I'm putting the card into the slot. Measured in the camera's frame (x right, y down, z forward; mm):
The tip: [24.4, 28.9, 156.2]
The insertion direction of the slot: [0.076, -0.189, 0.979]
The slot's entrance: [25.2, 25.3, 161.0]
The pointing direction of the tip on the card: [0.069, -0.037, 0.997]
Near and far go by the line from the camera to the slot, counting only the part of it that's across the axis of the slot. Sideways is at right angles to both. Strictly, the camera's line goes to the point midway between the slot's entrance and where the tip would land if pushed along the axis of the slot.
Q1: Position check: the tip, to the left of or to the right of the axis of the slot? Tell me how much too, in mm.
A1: 1 mm left

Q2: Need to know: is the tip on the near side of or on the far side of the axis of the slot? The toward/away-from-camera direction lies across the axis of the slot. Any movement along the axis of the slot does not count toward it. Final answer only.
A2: far side

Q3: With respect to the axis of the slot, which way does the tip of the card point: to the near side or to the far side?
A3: far side

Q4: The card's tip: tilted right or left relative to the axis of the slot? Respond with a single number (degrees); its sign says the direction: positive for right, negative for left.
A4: -2
